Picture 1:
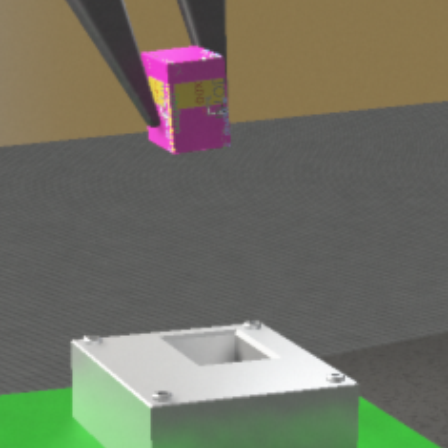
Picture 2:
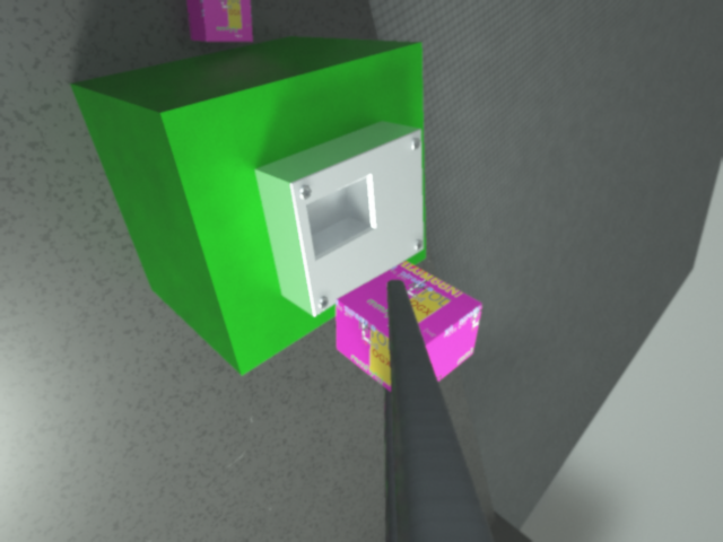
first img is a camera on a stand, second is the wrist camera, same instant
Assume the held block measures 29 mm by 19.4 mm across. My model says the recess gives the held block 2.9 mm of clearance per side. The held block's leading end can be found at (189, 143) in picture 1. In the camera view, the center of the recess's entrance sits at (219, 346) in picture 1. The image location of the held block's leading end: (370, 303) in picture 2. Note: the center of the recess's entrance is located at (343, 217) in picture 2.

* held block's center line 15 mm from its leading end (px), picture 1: (185, 98)
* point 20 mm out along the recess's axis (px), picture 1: (219, 286)
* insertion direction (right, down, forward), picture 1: [-0.02, 0.96, 0.28]
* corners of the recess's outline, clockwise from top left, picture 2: (308, 205), (369, 177), (373, 227), (317, 257)
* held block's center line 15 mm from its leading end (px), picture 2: (406, 327)
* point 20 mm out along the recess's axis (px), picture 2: (375, 230)
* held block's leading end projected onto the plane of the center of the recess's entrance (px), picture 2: (266, 244)
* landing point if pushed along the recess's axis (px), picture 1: (189, 316)
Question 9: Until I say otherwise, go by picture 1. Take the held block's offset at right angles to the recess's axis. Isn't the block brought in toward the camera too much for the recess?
No
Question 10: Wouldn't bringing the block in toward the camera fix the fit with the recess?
Yes
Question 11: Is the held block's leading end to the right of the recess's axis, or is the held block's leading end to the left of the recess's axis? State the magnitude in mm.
9.8 mm left
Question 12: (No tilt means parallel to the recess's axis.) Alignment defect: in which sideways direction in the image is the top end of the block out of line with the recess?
Left
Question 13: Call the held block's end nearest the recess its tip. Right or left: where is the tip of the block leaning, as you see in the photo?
right
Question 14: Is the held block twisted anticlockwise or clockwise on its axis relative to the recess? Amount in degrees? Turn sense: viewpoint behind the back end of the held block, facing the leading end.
3° clockwise
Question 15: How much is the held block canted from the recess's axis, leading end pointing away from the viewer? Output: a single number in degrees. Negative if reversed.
2
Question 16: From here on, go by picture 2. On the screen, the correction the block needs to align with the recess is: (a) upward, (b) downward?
(a) upward
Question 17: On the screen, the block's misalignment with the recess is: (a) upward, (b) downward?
(b) downward
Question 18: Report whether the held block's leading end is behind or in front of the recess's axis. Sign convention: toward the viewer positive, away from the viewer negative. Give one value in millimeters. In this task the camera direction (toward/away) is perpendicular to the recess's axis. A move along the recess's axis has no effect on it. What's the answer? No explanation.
32.6
